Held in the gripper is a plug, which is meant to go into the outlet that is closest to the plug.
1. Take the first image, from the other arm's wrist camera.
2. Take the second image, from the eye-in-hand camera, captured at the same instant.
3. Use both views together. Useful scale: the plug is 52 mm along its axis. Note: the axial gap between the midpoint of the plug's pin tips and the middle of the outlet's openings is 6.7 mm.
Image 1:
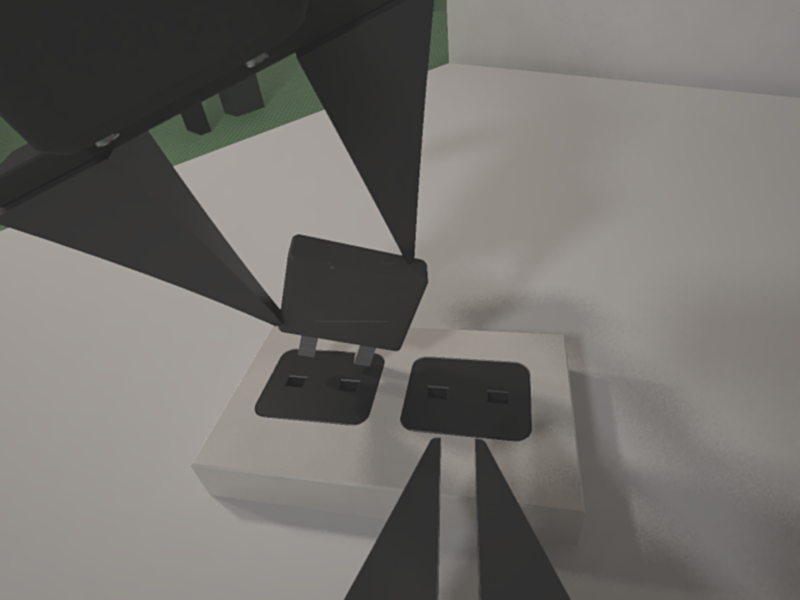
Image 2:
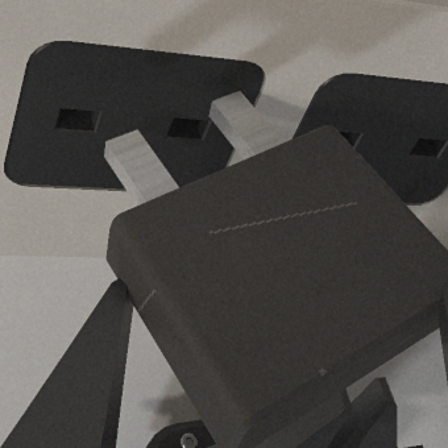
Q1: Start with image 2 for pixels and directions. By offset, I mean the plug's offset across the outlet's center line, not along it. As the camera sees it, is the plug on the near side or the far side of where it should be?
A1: the near side

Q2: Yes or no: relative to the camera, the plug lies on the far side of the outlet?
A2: No

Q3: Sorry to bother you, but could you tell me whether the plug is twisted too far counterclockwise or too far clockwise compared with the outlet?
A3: Counterclockwise

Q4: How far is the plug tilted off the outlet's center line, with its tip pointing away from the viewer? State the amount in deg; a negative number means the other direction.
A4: -11

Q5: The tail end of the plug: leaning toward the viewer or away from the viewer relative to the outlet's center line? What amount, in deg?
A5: Away, 11 deg

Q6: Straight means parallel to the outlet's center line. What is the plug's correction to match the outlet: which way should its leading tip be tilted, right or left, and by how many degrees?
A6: Right, 19 degrees

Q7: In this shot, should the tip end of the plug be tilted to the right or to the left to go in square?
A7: It should be tilted to the right.

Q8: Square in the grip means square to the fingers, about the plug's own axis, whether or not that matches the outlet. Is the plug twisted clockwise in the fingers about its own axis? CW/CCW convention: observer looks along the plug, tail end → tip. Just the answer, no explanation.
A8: Yes

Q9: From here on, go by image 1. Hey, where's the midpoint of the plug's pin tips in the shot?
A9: (334, 357)

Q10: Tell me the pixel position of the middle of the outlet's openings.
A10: (321, 383)

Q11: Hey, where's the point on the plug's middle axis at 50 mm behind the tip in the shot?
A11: (360, 262)

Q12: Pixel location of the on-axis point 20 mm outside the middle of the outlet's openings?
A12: (310, 346)

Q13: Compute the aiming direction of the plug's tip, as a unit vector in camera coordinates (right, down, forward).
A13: [-0.26, 0.69, 0.67]

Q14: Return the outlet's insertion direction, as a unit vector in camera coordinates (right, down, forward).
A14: [0.11, 0.78, 0.62]

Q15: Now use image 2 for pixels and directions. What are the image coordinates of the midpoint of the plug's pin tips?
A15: (173, 120)

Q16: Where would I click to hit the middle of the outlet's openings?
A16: (134, 125)

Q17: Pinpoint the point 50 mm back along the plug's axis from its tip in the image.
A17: (351, 356)

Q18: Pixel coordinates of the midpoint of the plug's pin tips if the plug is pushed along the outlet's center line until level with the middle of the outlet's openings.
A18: (166, 96)

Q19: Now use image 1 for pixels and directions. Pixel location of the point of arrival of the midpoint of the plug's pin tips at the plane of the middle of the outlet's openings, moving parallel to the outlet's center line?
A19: (337, 369)
